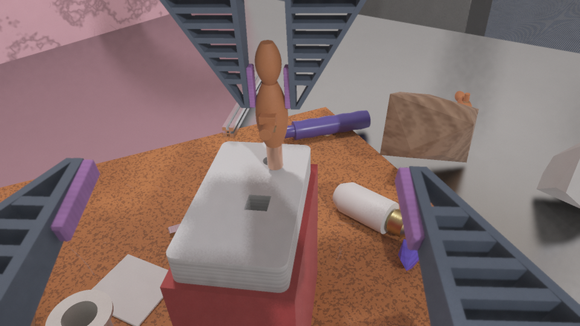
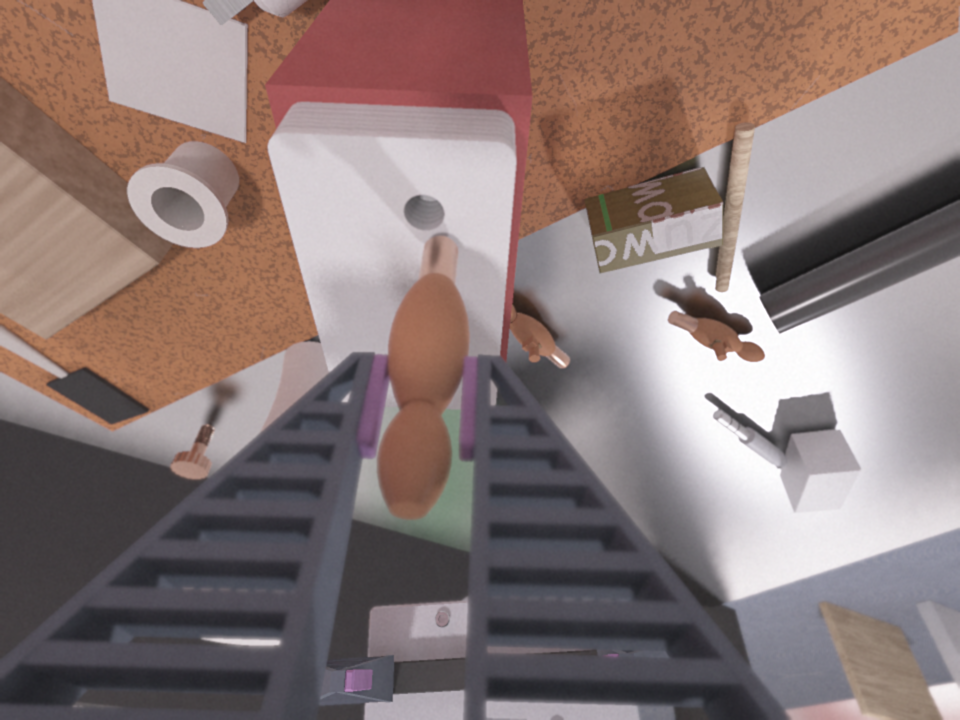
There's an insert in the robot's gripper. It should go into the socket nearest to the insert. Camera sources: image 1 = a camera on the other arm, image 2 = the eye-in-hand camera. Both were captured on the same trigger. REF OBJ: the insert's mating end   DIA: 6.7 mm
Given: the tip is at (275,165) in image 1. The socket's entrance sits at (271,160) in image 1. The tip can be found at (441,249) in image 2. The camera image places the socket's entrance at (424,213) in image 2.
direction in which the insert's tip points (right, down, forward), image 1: [0.04, 0.82, 0.57]
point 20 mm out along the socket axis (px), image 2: (412,282)
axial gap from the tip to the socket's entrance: 2 mm
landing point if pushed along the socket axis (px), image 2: (441,243)
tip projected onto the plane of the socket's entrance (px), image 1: (275,169)
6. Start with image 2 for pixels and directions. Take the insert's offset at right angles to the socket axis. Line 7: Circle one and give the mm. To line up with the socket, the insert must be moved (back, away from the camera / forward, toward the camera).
Forward, toward the camera, 6 mm
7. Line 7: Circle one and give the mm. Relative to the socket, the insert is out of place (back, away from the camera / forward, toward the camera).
Back, away from the camera, 6 mm
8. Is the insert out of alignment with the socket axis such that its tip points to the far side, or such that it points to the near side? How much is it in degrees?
0°
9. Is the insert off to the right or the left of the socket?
It's off to the right.
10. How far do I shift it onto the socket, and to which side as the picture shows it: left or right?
4 mm to the left
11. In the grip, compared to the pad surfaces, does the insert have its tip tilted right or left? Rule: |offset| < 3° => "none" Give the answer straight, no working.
none
